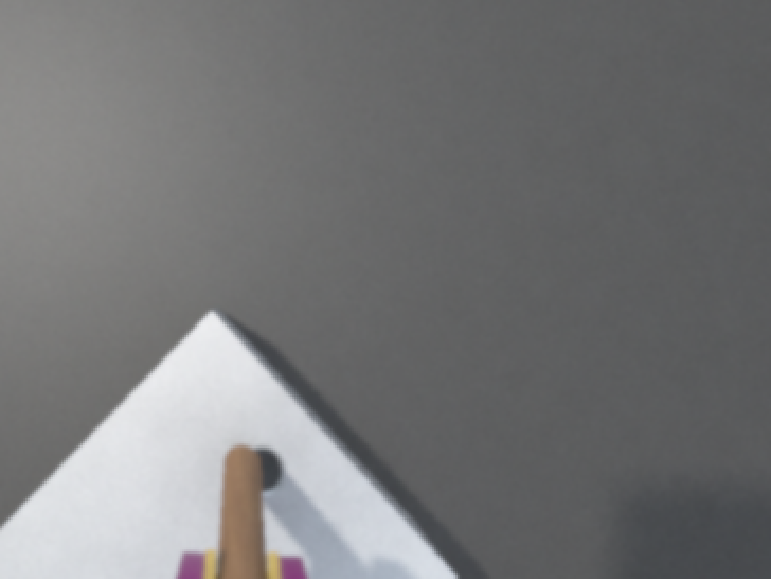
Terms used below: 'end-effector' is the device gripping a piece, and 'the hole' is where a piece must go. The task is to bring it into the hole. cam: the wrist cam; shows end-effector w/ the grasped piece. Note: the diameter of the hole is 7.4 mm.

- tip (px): [242, 464]
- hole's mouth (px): [263, 471]
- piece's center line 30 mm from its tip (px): [242, 560]
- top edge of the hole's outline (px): [263, 449]
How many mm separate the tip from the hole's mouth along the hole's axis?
Can't tell exactly when looking along the axis: roughly 0 to 12 mm. A side view would settle it.
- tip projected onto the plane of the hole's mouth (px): [241, 454]
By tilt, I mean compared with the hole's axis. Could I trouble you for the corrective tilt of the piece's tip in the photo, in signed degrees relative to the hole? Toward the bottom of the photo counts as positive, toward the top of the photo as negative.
+10°
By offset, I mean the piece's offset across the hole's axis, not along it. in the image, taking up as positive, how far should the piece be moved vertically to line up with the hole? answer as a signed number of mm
-2.8 mm
